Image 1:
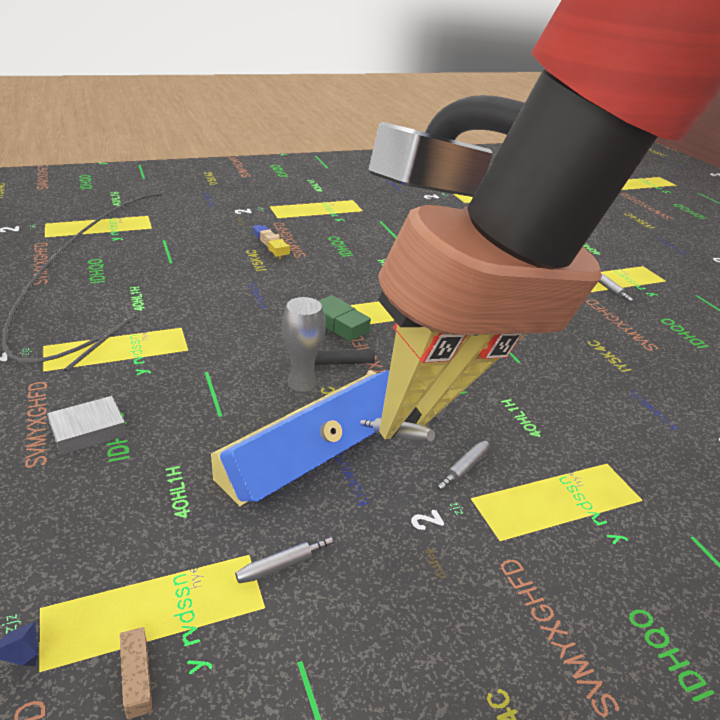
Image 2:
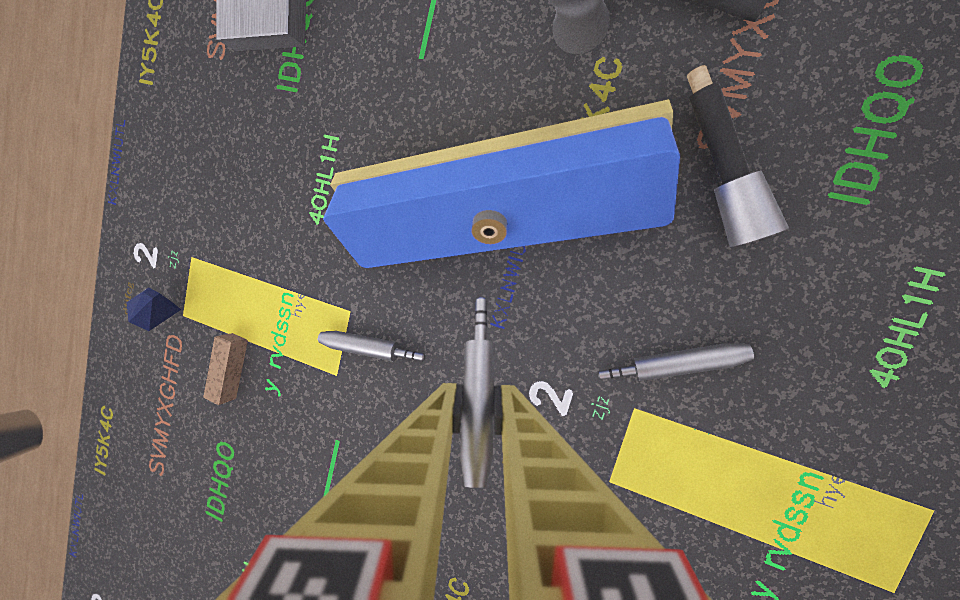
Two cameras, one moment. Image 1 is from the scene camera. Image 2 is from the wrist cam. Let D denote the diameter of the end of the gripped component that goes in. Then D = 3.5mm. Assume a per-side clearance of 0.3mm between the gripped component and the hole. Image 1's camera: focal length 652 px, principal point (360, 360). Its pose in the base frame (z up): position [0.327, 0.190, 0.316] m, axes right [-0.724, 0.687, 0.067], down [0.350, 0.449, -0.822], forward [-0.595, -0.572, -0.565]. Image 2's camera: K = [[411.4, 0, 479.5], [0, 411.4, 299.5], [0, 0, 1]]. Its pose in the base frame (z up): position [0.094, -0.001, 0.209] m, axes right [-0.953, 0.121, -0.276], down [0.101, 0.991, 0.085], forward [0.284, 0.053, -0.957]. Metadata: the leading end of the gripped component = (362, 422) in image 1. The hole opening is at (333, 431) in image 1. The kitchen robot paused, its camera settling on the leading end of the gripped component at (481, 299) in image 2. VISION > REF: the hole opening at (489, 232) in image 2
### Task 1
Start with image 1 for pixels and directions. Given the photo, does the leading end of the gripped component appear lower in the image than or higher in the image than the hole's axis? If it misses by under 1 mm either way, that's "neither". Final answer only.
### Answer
Higher
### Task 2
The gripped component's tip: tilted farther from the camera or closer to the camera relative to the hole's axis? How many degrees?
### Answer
2.6 degrees closer
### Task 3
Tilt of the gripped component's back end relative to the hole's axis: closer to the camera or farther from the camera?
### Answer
Farther
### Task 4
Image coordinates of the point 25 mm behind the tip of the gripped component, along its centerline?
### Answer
(393, 428)
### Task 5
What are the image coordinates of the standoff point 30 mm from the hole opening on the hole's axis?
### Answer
(362, 425)
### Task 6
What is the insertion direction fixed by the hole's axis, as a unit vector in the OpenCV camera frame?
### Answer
[-0.57, 0.19, 0.80]
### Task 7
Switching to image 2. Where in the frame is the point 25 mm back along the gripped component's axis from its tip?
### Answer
(478, 381)
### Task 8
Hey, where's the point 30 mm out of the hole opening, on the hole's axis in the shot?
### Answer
(481, 302)
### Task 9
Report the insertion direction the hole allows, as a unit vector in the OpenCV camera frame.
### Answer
[0.09, -0.81, 0.58]
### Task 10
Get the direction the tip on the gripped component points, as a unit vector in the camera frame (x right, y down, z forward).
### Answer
[0.03, -0.93, 0.37]
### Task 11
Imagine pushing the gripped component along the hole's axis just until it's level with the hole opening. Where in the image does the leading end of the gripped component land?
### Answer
(488, 228)
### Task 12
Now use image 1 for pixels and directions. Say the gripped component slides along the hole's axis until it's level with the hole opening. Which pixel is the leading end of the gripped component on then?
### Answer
(332, 428)
